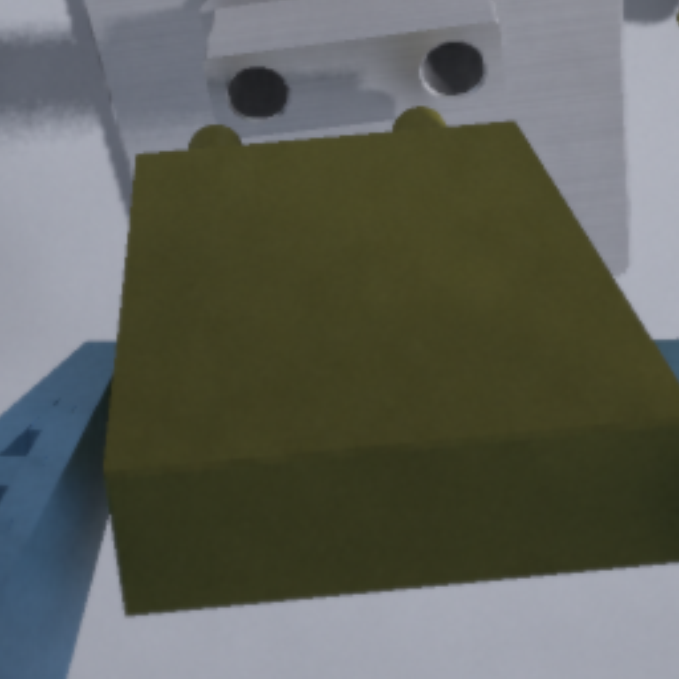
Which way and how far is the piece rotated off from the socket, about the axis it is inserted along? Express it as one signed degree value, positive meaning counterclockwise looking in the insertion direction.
-6°
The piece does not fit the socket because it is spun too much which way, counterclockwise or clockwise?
clockwise
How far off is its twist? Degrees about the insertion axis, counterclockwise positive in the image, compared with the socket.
-6
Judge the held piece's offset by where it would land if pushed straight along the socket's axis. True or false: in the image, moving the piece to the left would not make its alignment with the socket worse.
False
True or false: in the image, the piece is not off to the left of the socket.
False
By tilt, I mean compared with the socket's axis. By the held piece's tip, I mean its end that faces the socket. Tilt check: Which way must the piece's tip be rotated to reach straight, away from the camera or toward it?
The tip must be rotated 7° toward the camera.
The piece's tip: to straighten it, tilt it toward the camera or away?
Toward, by 7°.
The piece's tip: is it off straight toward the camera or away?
Away, by 7°.
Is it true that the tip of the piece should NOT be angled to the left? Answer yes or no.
yes
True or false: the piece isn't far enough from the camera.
False
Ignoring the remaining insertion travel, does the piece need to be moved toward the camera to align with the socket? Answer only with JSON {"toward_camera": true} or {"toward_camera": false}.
{"toward_camera": true}
